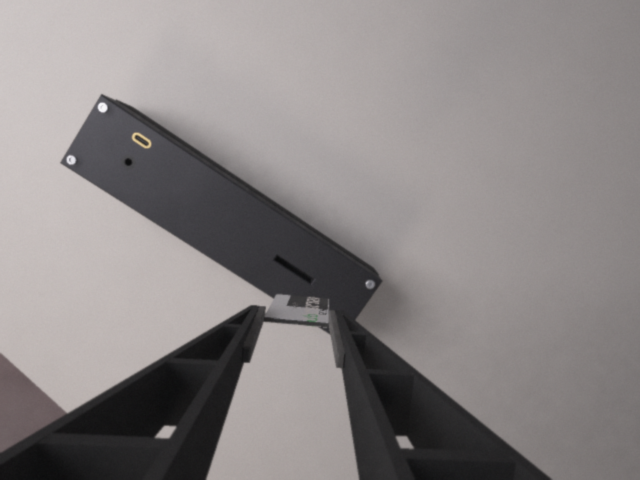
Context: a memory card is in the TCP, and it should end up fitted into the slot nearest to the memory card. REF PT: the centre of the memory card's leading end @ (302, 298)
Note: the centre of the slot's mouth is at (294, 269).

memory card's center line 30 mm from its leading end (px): (296, 320)
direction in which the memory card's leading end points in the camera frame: [0.01, -0.11, 0.99]
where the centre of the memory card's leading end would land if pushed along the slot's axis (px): (304, 276)
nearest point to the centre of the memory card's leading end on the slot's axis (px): (289, 290)
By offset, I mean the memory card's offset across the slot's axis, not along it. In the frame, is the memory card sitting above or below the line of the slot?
Below
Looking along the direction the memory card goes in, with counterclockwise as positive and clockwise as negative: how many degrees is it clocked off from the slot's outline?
29.3°
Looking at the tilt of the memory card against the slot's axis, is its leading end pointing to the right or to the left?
right
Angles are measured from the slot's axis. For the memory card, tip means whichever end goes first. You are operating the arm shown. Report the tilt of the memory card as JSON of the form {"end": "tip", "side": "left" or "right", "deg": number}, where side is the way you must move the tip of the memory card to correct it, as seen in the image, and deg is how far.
{"end": "tip", "side": "left", "deg": 3.1}
